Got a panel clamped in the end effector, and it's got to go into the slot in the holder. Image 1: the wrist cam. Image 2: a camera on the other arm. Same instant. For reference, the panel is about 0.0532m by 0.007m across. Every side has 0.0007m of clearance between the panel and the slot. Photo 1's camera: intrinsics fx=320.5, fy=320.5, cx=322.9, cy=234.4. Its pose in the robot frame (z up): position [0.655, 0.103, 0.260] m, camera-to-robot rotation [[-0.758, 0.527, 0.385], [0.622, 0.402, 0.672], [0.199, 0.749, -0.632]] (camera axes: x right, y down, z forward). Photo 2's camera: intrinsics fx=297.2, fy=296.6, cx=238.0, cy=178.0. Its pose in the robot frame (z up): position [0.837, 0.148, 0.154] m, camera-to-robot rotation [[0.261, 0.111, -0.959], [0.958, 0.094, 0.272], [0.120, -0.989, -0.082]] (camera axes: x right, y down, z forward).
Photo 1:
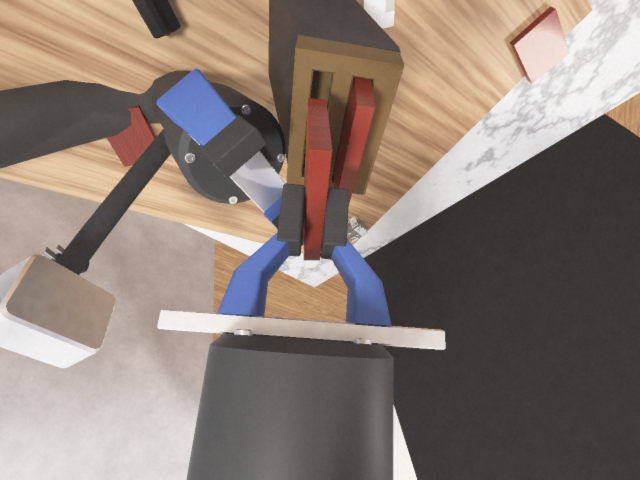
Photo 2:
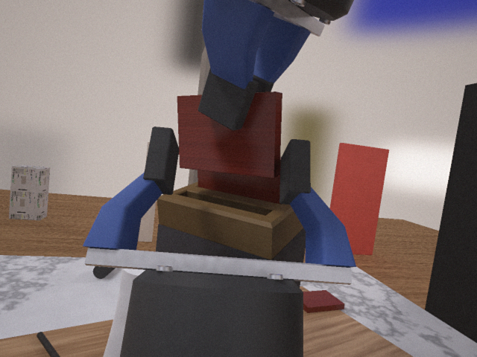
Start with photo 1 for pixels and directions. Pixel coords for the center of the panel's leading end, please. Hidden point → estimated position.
[313, 158]

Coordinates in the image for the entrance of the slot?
[315, 132]

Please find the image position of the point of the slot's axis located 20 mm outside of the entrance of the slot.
[313, 157]

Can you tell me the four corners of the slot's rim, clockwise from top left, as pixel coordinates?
[313, 71], [333, 74], [317, 179], [301, 177]

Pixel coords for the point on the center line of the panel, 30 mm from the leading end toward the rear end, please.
[315, 202]

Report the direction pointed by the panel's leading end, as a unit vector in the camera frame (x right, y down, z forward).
[-0.05, -0.72, 0.69]

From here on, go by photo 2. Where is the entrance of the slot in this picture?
[221, 200]

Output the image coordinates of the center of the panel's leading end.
[226, 171]

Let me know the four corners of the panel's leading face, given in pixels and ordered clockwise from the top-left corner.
[179, 168], [188, 166], [279, 175], [273, 178]

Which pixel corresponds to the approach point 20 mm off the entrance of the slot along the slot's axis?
[220, 162]

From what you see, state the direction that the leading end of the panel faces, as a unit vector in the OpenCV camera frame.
[0.00, 0.98, 0.20]

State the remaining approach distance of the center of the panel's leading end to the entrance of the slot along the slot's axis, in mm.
15.9 mm

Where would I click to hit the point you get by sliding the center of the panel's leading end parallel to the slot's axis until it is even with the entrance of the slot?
[226, 202]

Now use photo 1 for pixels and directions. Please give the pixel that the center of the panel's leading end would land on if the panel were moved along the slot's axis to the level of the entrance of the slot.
[314, 138]

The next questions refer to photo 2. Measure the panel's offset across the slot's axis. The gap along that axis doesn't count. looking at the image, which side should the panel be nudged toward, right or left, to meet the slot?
left

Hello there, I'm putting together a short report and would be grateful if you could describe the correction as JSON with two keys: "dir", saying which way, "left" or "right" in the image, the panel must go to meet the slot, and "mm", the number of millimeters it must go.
{"dir": "left", "mm": 2.7}

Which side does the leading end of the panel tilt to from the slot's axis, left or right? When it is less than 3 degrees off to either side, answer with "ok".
ok

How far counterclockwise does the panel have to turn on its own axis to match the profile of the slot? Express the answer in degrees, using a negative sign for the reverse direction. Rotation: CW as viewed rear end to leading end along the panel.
-3

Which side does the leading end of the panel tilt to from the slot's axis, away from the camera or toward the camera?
toward

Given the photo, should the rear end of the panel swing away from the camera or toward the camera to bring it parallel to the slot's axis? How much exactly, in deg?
toward, 5 degrees

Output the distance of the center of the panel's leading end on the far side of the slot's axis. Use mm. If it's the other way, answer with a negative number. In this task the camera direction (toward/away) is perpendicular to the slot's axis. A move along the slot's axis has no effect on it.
-1.9

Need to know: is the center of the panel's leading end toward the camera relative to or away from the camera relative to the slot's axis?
toward
